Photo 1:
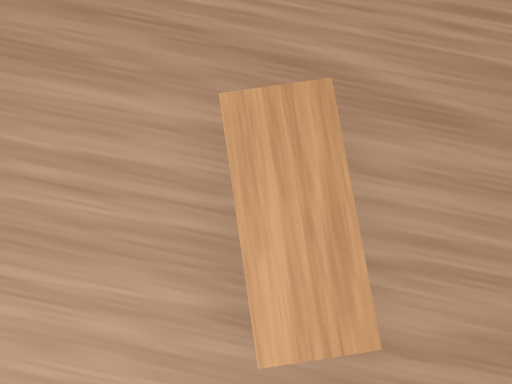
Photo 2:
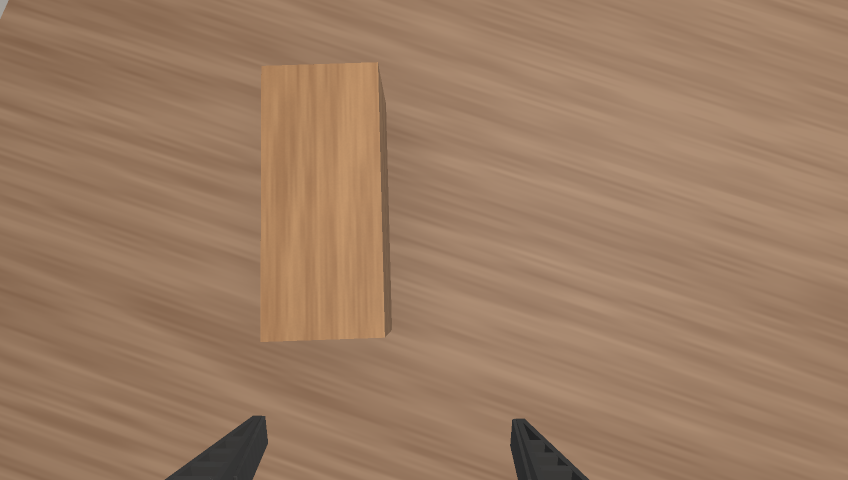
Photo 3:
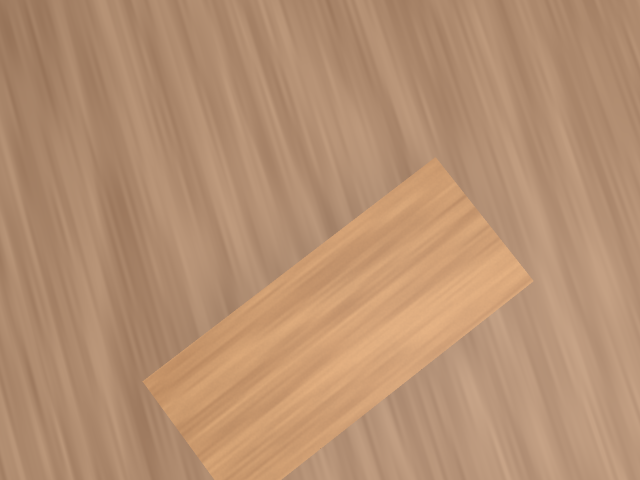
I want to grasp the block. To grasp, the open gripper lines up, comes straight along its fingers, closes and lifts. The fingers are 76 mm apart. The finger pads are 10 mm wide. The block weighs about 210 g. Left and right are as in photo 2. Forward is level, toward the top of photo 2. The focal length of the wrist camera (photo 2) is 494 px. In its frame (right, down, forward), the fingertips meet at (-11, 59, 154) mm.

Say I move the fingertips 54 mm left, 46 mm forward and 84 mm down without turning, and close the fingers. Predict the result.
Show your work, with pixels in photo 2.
Open fingertips: (213, 286) and (368, 287)
Their height above the table: 26 mm
Way in: a finger hits the block at (367, 326).
Answer: A finger hits the block on the way in.

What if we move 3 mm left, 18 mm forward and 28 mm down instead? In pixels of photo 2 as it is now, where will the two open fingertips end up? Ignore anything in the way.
(284, 359) and (488, 362)

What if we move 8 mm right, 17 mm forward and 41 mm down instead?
(321, 357) and (512, 359)

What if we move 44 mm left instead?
(126, 429) and (371, 432)
